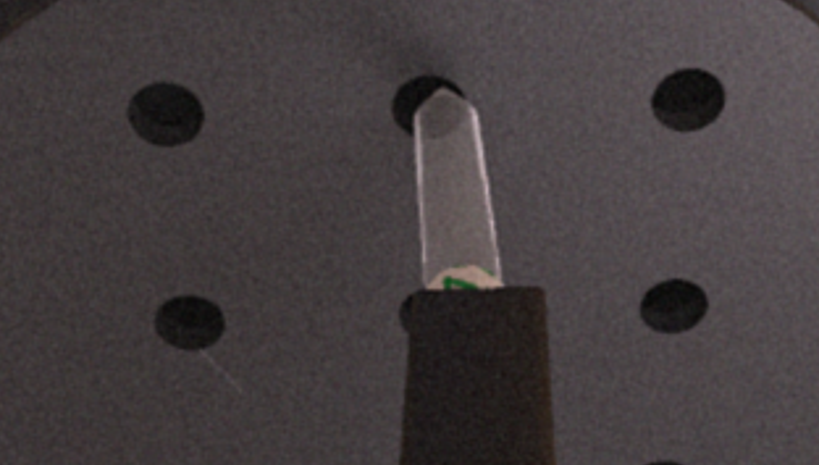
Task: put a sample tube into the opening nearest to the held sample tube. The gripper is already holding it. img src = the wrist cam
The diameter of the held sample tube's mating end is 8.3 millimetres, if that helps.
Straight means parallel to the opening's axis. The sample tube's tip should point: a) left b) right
b

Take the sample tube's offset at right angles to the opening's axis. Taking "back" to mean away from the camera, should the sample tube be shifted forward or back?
back

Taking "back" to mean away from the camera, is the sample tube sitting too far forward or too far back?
too far forward

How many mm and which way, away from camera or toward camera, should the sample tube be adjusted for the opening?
2 mm away from the camera.

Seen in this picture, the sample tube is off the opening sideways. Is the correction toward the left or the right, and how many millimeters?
Toward the left, 2 mm

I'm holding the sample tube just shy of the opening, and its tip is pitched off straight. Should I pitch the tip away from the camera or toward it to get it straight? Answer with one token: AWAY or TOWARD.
TOWARD
